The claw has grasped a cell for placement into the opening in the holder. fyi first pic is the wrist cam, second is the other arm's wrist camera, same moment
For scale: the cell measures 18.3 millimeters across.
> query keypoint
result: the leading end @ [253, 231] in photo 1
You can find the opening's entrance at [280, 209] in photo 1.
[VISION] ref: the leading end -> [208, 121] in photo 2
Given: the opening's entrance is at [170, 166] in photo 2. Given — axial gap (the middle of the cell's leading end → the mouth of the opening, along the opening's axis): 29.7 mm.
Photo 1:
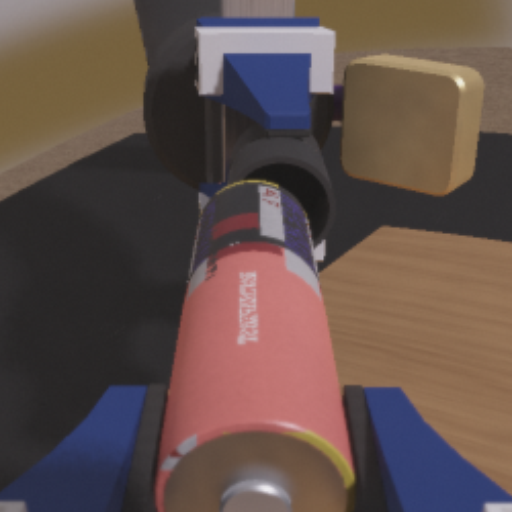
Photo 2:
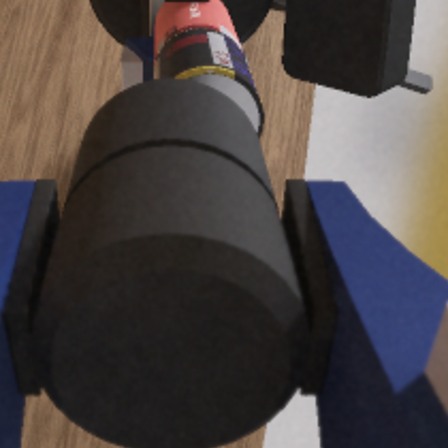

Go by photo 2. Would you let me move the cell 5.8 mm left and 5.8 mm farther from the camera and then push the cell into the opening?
No. That move goes the wrong way. Move the cell 5.8 mm left and 5.8 mm closer to the camera. Then slide it straight in.
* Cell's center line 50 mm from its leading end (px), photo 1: [254, 406]
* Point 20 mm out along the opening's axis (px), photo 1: [283, 245]
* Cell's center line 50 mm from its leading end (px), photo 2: [195, 42]
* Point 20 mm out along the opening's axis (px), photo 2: [170, 111]
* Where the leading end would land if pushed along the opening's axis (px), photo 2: [219, 204]
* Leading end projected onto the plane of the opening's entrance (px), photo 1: [254, 180]
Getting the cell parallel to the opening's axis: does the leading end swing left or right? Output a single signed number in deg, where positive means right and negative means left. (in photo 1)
0
